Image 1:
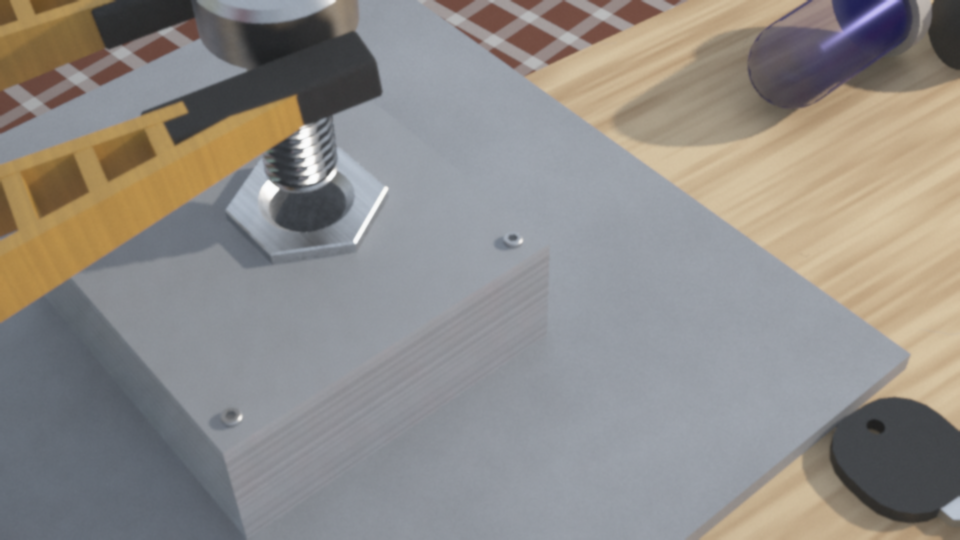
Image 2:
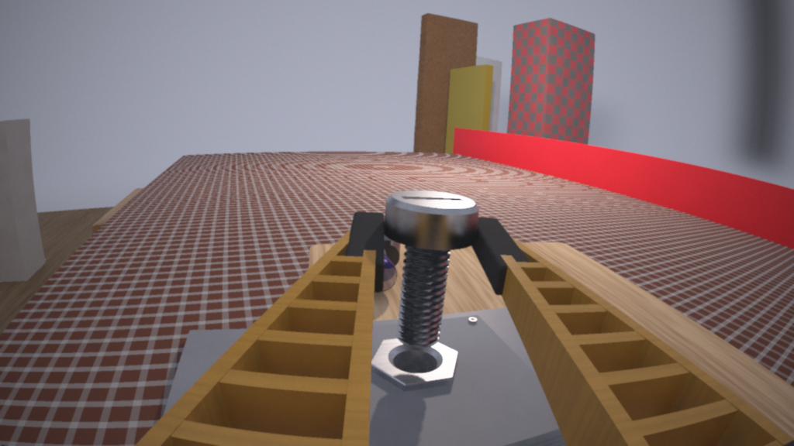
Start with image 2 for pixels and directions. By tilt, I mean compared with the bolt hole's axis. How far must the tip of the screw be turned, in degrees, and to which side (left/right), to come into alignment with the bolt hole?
2 degrees, right
